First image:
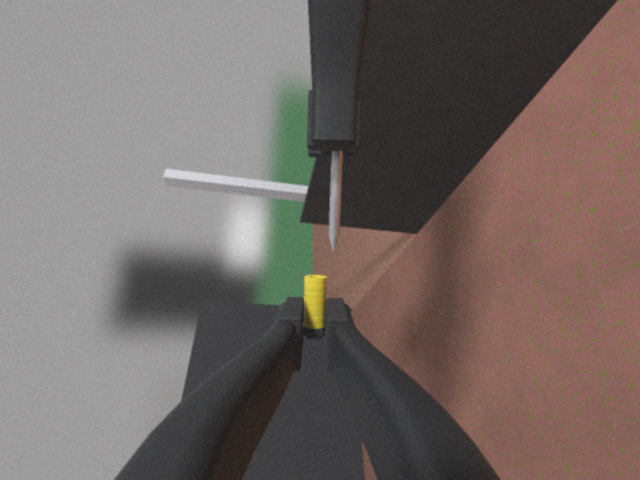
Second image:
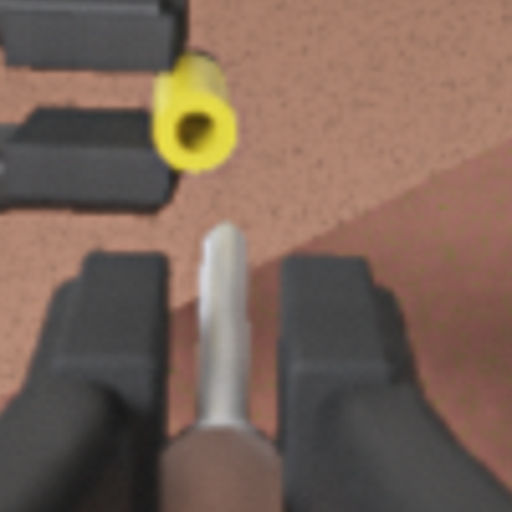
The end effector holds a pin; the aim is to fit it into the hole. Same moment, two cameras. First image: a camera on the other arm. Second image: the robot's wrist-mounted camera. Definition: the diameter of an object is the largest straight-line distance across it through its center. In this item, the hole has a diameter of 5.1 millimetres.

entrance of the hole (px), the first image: (315, 276)
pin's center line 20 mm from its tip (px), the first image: (335, 202)
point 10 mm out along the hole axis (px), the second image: (199, 158)
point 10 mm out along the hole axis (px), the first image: (316, 251)
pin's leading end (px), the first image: (333, 251)
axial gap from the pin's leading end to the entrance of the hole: 10.1 mm
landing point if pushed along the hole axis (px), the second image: (221, 194)
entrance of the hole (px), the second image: (196, 131)
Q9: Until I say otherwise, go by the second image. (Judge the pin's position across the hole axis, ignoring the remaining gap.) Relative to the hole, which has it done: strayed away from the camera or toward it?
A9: away
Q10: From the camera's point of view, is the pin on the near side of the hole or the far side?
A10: The far side.
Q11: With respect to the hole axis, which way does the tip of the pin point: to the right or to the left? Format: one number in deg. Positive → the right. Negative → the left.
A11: 3.6
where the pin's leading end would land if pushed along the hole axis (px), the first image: (333, 276)
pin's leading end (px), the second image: (226, 225)
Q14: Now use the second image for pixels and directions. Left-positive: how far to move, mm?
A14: 1.8 mm
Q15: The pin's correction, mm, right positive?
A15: -1.8 mm
